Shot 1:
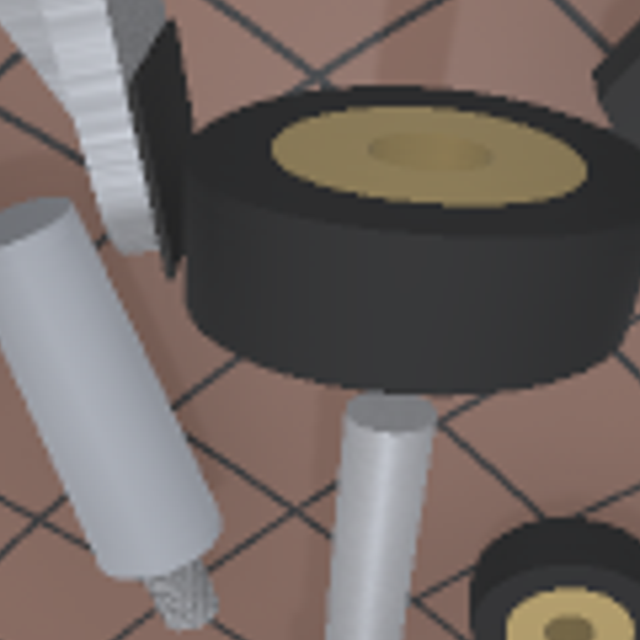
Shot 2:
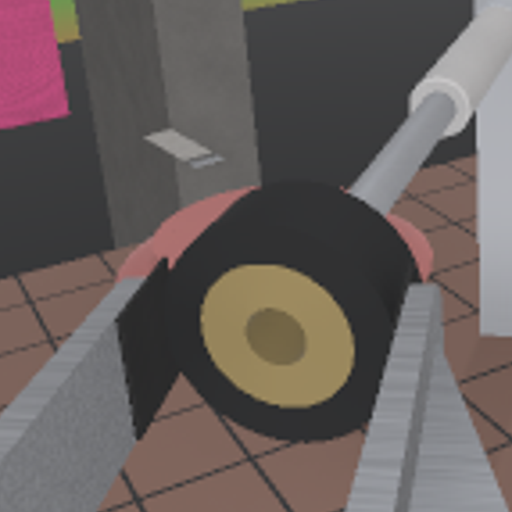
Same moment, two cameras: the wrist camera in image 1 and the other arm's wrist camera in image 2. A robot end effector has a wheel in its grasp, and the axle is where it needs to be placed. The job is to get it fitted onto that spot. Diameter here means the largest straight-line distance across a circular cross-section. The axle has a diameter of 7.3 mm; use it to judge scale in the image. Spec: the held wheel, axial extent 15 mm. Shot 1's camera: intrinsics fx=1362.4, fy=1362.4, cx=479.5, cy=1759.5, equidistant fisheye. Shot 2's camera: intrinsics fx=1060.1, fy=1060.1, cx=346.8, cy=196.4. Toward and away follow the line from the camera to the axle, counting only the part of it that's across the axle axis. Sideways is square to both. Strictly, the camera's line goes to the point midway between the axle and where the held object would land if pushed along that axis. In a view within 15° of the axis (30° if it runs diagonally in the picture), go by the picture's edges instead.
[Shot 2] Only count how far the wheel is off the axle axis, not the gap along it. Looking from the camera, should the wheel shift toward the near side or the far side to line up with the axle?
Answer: Near side
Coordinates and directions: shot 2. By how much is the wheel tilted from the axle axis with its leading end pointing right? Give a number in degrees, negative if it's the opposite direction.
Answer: -0.2
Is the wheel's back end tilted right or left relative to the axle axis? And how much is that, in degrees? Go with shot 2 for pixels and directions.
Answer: 0.2° right
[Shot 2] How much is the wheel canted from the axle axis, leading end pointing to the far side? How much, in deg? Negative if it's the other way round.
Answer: 0.0
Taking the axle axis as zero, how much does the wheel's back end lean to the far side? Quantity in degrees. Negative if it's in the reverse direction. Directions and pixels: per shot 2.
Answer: 0.0
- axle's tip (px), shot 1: [391, 411]
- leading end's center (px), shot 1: [407, 301]
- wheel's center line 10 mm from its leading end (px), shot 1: [422, 201]
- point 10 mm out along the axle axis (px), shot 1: [404, 318]
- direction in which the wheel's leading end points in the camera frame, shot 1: [-0.14, 0.00, 0.99]
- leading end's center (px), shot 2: [314, 285]
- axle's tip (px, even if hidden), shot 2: [338, 241]
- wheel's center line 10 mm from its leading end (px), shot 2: [288, 319]
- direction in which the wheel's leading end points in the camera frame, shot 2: [0.31, -0.39, 0.87]
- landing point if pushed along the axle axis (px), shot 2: [338, 252]
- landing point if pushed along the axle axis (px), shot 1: [393, 401]
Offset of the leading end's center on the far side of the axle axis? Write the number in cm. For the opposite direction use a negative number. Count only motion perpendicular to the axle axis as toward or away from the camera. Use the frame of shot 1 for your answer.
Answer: 0.18
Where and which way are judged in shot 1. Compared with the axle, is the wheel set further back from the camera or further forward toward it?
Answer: Further back
